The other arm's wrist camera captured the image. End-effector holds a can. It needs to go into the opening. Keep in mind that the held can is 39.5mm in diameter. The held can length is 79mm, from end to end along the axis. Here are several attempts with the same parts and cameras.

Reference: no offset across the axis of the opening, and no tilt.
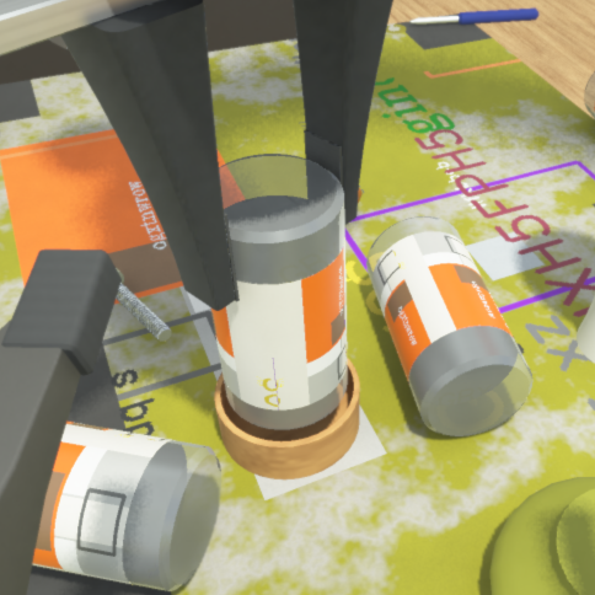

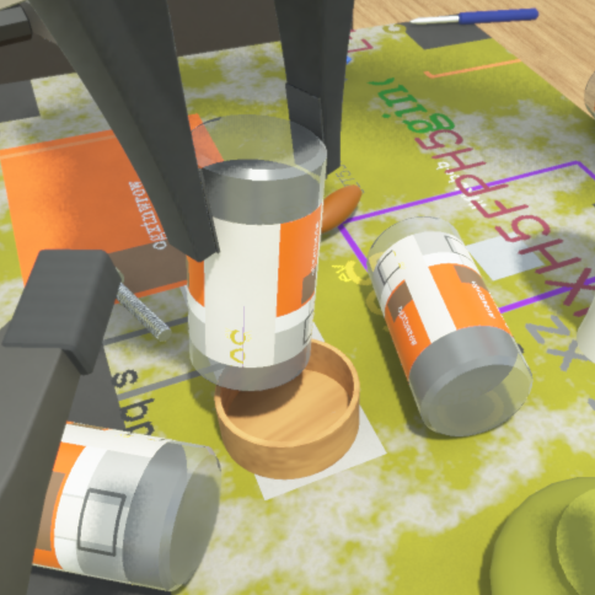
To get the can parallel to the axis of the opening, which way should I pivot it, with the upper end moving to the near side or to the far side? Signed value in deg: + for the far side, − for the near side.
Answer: -6
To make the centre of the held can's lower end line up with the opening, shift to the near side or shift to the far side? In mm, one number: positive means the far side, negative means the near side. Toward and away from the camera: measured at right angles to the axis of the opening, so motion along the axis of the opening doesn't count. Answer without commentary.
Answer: -12.4
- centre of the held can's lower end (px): [250, 354]
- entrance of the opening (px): [287, 387]
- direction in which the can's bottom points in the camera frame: [-0.15, 0.82, 0.56]

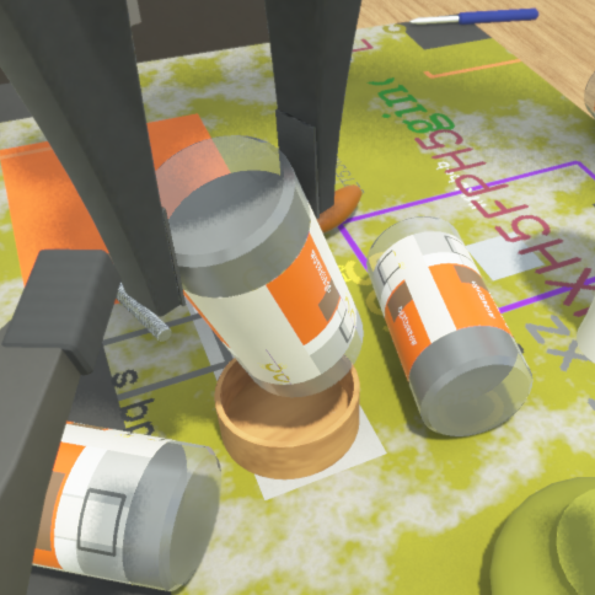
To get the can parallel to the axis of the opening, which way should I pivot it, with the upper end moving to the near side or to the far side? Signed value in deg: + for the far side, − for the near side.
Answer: 14
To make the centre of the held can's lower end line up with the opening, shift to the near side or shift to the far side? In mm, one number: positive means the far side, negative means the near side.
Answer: -3.6
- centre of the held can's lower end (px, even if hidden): [304, 343]
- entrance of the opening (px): [287, 387]
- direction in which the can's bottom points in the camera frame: [0.15, 0.52, 0.84]

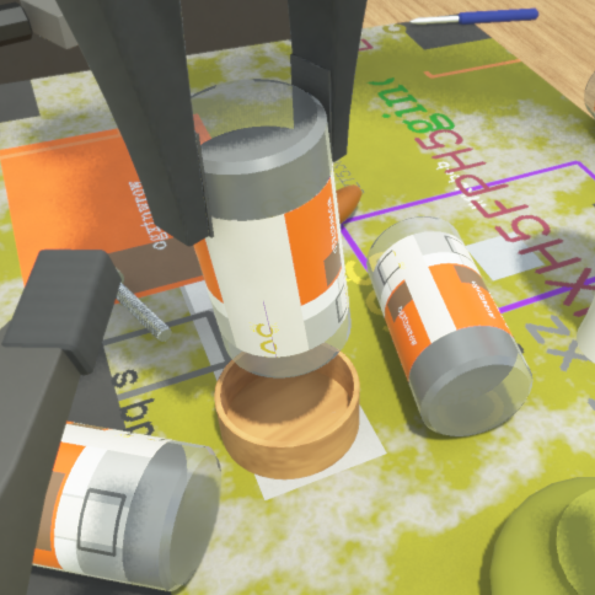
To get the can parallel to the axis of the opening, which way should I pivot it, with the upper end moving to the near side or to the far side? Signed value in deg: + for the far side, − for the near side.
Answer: 3
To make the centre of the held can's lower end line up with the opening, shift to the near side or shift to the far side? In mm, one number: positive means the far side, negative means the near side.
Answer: -1.9
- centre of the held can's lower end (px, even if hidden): [288, 331]
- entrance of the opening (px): [287, 387]
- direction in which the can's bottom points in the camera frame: [0.01, 0.70, 0.71]

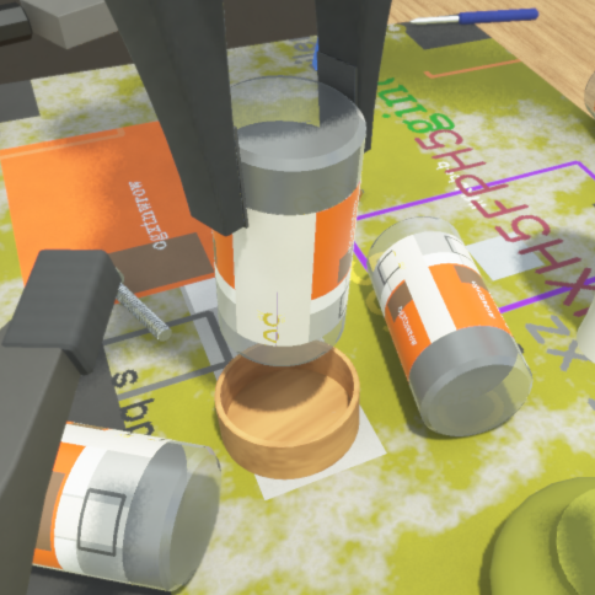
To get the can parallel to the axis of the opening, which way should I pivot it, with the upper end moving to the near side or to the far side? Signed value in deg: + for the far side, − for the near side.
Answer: 5
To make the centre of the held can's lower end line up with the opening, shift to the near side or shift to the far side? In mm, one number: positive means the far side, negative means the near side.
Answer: -8.2
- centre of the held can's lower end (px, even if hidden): [282, 320]
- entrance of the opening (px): [287, 387]
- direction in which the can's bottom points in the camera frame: [-0.15, 0.69, 0.71]

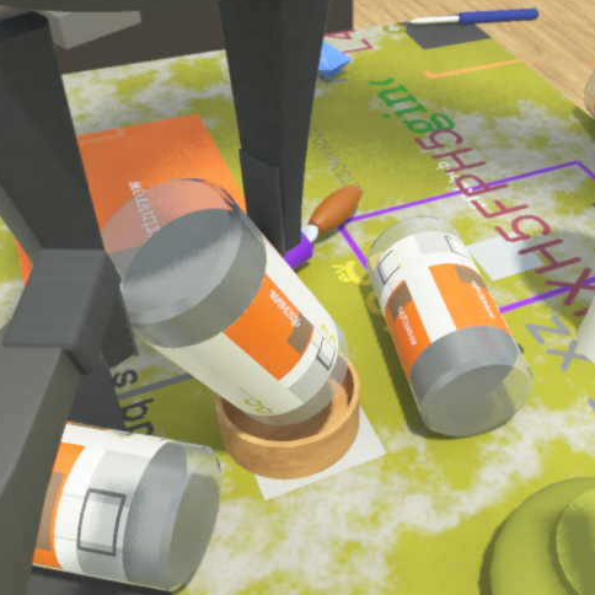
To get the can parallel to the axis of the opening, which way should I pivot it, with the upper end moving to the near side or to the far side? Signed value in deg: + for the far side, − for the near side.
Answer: 16
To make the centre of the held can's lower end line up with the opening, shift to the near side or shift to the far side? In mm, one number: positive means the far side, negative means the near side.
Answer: 2.7
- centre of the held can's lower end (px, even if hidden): [292, 367]
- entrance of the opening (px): [287, 387]
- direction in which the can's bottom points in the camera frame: [0.24, 0.46, 0.85]

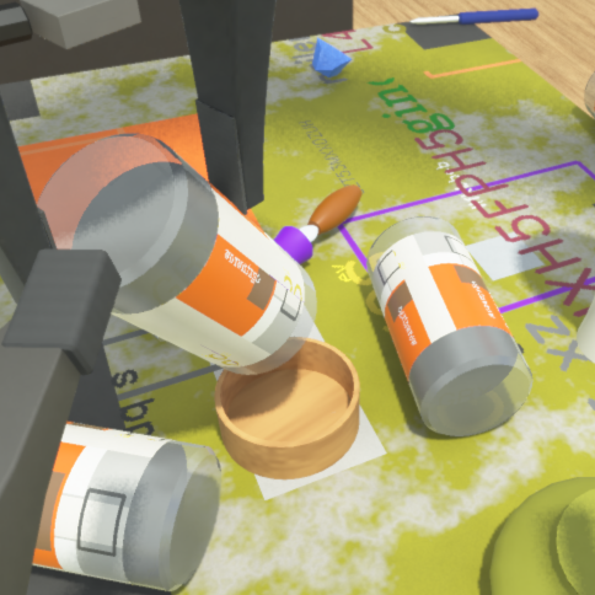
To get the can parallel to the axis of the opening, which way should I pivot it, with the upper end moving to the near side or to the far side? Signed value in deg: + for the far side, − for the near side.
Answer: 24
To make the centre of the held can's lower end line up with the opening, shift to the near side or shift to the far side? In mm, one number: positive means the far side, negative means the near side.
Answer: -7.3
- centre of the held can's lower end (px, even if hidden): [260, 314]
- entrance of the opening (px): [287, 387]
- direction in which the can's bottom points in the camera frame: [0.25, 0.34, 0.91]

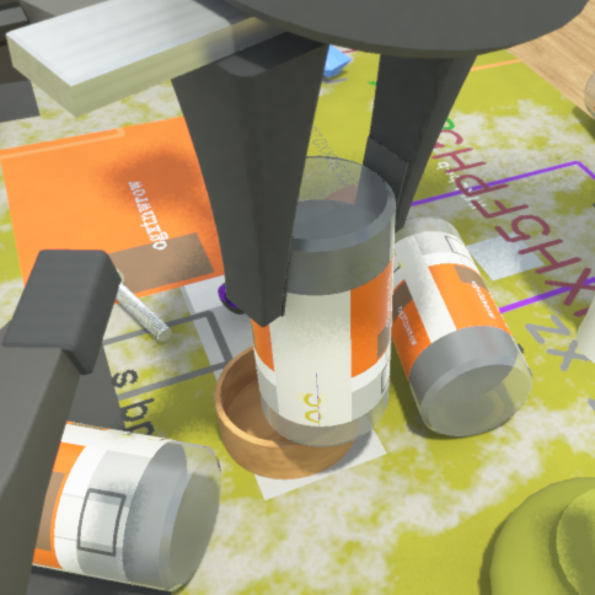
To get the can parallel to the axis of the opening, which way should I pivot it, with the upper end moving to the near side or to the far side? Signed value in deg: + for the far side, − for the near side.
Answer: 0
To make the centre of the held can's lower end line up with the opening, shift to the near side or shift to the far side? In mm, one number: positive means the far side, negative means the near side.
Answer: 13.1
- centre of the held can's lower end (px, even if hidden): [325, 398]
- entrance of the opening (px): [287, 387]
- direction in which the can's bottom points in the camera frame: [-0.06, 0.74, 0.66]
